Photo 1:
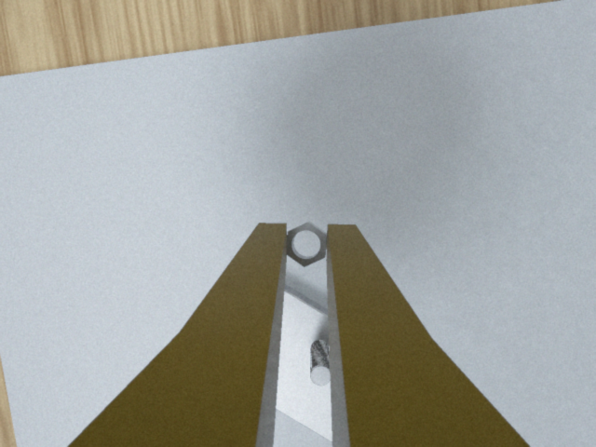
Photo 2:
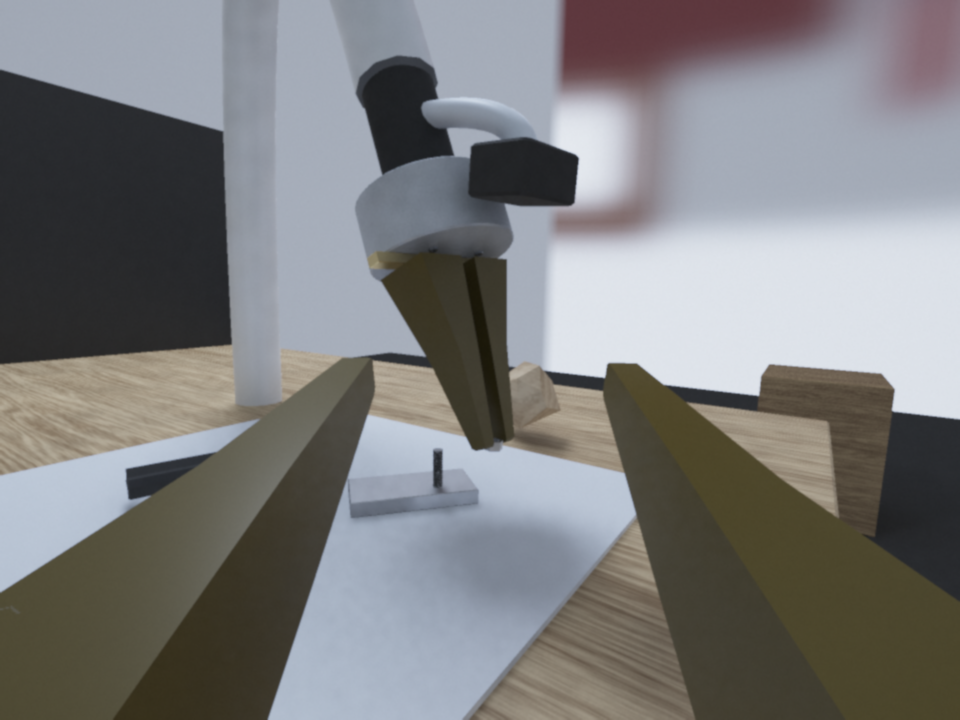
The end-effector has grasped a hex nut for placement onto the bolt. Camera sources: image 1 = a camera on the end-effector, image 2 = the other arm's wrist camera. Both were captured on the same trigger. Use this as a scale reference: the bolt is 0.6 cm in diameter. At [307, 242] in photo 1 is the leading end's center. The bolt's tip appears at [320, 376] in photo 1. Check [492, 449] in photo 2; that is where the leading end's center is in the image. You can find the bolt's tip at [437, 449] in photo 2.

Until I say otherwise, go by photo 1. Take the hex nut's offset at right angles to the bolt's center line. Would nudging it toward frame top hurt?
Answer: Yes
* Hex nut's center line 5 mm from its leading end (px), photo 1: [306, 244]
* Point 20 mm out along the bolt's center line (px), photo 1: [322, 410]
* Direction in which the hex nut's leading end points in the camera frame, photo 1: [0.10, -0.06, 0.99]
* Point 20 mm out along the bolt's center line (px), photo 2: [438, 415]
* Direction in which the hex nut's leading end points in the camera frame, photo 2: [-0.09, 0.99, 0.11]
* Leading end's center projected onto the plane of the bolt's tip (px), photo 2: [492, 464]
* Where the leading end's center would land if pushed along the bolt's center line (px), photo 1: [307, 238]
